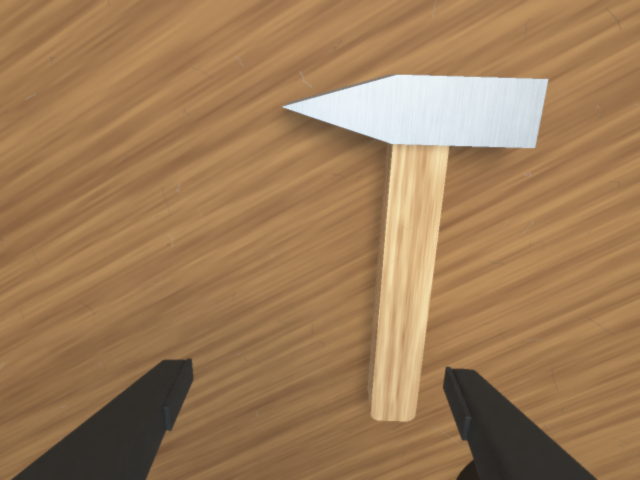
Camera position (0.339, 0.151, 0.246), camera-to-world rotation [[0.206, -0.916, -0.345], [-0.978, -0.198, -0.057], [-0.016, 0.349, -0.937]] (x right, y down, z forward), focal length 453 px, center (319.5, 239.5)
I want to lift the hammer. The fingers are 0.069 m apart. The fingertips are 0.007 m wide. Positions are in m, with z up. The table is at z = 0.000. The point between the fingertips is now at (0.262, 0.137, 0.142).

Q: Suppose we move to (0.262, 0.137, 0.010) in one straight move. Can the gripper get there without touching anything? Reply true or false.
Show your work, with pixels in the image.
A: Path of the gripper's tip: (318, 372) to (322, 222)
Height above the table: 0.142 m to 0.010 m
After 0.119 m, a finger hits the hammer at (391, 226).
Answer: false
